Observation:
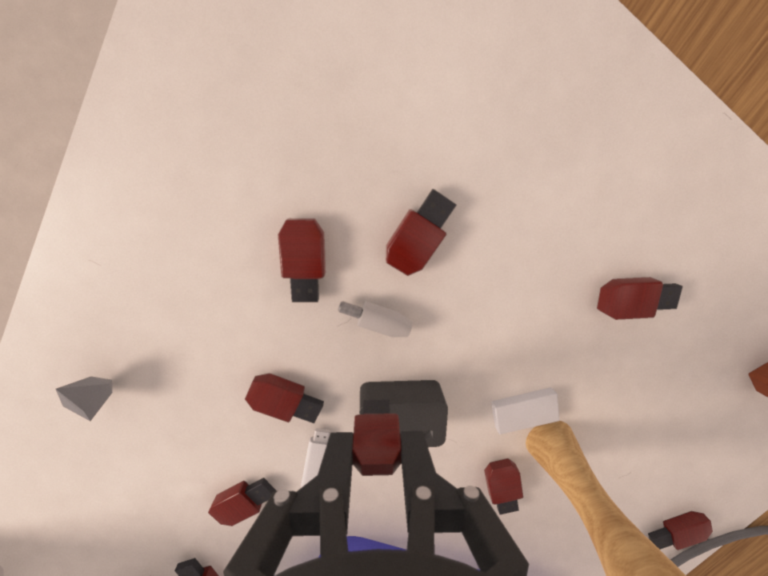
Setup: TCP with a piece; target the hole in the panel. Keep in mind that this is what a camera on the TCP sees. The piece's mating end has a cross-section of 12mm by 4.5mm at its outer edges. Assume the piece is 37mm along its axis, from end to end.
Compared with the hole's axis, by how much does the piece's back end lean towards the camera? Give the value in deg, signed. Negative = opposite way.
-0.3
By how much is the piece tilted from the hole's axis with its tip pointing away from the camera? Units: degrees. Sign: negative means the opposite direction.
-0.3
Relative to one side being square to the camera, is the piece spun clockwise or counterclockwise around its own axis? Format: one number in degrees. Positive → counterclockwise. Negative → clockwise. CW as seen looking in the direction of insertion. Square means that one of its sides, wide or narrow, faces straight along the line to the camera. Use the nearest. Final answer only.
-0.5
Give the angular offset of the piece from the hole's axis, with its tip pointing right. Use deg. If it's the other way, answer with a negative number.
1.3
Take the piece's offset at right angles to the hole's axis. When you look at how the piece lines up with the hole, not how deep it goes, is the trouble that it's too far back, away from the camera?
No
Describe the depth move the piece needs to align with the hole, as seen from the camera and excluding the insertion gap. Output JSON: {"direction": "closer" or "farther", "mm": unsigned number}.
{"direction": "farther", "mm": 23.8}
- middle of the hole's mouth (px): (420, 435)
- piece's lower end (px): (376, 403)
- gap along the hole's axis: 2.3 mm
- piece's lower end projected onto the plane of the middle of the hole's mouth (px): (376, 400)
